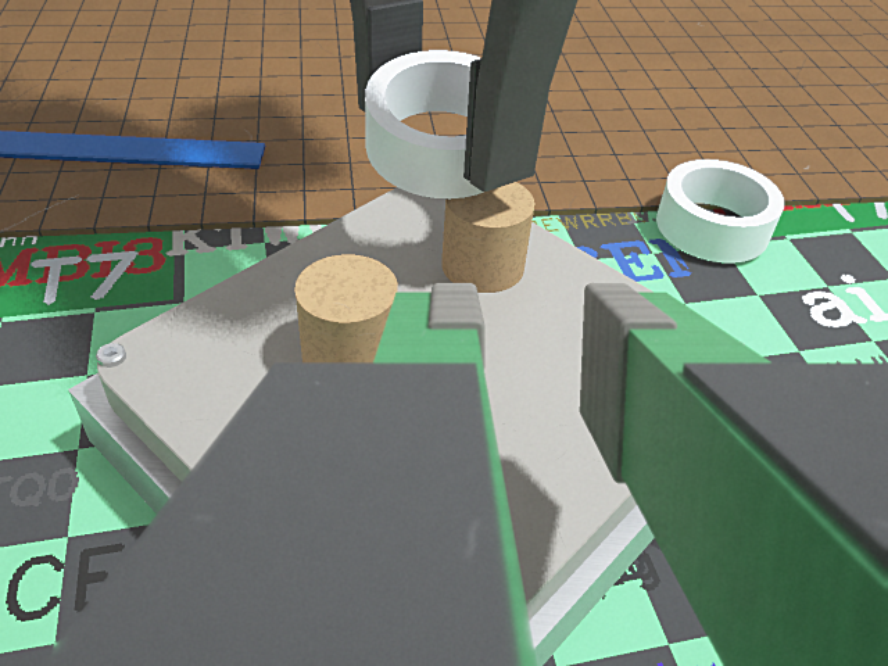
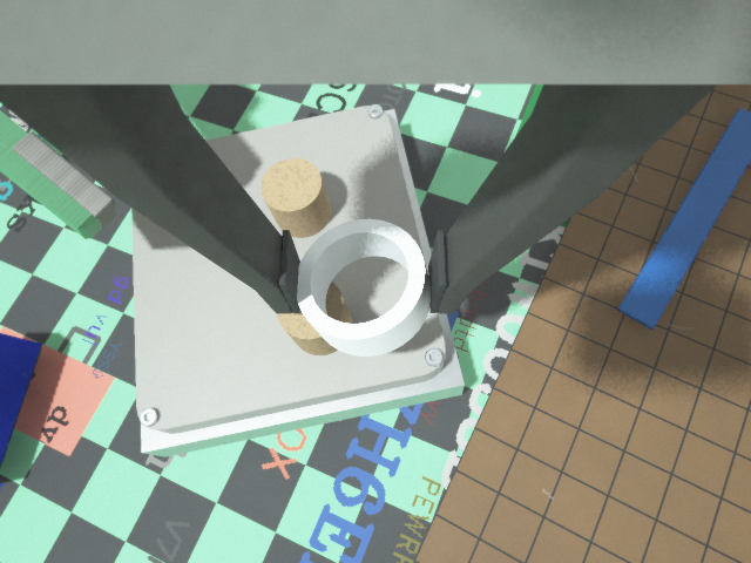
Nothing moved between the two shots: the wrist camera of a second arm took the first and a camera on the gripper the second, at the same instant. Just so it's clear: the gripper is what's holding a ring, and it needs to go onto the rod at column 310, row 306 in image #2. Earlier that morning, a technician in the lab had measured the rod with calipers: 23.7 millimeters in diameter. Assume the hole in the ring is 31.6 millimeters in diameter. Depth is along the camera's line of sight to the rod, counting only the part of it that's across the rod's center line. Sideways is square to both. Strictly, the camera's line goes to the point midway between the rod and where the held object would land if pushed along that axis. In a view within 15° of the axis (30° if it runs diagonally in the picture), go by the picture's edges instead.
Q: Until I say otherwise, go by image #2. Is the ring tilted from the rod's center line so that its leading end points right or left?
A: Right
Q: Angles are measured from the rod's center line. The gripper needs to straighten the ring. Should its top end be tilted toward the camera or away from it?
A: toward
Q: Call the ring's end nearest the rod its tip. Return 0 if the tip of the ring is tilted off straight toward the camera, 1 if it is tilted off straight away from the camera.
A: 0
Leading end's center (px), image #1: (441, 147)
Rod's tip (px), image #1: (490, 200)
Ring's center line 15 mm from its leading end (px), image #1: (445, 102)
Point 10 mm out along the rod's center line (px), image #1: (493, 168)
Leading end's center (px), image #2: (370, 297)
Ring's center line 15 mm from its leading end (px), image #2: (359, 278)
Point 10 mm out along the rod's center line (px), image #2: (304, 296)
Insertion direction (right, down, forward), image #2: [0.09, 0.37, 0.92]
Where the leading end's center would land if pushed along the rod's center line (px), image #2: (371, 302)
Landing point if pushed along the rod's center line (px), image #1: (440, 162)
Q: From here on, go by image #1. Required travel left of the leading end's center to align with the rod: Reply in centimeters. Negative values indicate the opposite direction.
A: -1.4
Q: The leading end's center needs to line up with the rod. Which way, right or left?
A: Right
